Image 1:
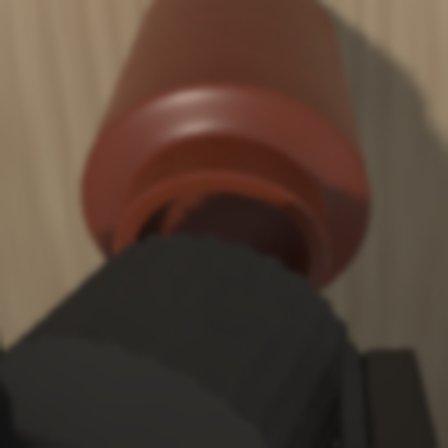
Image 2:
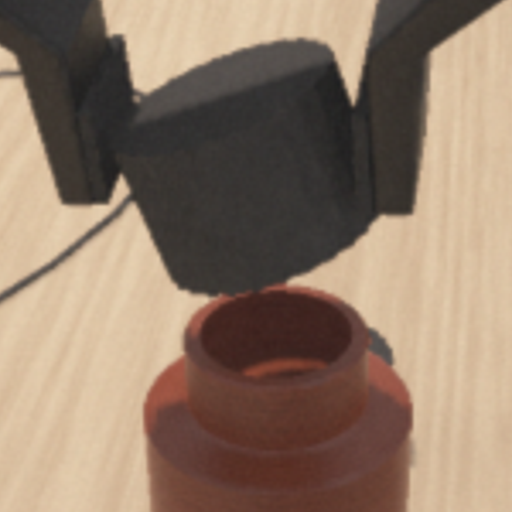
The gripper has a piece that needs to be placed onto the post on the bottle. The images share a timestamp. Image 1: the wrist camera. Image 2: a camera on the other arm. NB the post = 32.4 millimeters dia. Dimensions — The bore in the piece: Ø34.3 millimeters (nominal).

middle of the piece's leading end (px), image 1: (219, 348)
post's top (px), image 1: (221, 261)
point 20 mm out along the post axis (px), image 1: (215, 339)
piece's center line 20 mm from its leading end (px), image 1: (152, 436)
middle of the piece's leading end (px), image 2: (275, 232)
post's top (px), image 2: (275, 332)
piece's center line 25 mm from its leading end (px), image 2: (219, 98)
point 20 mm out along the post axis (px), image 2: (273, 233)
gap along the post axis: 20.7 mm
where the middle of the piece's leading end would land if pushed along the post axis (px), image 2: (277, 335)
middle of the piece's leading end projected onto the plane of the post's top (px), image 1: (224, 265)
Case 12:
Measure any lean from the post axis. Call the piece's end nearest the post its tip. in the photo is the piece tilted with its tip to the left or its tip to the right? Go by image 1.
right
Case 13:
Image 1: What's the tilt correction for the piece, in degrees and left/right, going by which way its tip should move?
20° left
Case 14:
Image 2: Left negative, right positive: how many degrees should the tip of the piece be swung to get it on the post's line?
-19°
